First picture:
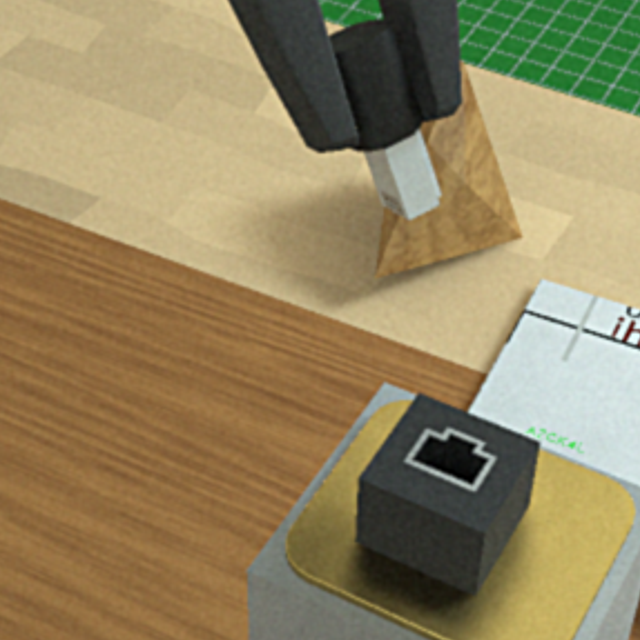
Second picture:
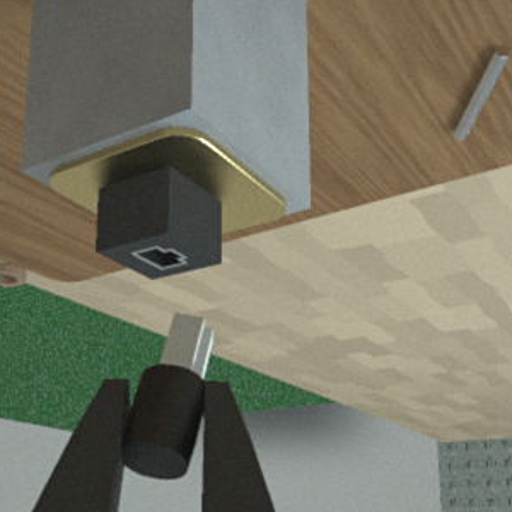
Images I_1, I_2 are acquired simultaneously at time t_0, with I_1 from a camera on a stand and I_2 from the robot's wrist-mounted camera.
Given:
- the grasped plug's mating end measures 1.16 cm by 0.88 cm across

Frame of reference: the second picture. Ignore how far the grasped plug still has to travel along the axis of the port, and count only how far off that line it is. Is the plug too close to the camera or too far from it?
Too close

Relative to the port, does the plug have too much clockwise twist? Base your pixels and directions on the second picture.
Yes.

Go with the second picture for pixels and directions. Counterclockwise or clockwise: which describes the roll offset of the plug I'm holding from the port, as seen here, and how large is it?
Clockwise, 34°.

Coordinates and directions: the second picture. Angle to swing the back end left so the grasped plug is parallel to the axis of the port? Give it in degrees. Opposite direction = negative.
-11

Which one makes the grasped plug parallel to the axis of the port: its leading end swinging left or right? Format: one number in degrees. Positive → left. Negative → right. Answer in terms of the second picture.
11

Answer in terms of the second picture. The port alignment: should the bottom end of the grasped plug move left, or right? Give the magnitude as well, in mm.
7.7 mm left

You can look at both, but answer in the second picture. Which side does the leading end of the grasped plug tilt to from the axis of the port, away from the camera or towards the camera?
away

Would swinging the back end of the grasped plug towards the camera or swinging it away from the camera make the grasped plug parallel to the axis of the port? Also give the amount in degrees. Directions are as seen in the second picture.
23° away

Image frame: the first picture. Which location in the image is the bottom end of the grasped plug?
(411, 205)

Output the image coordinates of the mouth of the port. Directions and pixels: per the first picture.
(450, 459)

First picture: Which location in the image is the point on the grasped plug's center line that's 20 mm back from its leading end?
(377, 110)

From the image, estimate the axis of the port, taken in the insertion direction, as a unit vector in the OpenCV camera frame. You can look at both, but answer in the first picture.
[0.00, 0.72, 0.69]

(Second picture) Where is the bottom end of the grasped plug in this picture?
(188, 331)

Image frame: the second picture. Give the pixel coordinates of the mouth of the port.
(159, 258)

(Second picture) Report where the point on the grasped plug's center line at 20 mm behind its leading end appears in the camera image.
(169, 402)

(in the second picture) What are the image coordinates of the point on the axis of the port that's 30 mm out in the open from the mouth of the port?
(156, 362)

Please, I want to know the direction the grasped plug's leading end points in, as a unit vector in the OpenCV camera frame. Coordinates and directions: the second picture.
[0.18, -0.78, 0.60]

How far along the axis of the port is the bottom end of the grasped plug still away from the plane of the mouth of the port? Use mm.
31.3 mm

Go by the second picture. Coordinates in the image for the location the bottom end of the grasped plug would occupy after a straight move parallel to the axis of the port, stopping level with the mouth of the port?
(191, 202)

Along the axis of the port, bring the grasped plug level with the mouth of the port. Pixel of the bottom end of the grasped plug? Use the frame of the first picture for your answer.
(402, 325)

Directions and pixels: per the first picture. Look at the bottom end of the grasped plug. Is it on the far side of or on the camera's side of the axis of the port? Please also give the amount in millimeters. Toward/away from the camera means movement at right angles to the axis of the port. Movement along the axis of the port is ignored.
34.2 mm to the far side

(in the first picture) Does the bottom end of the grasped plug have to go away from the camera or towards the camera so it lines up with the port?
towards

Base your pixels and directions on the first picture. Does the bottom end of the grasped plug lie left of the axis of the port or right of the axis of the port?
left
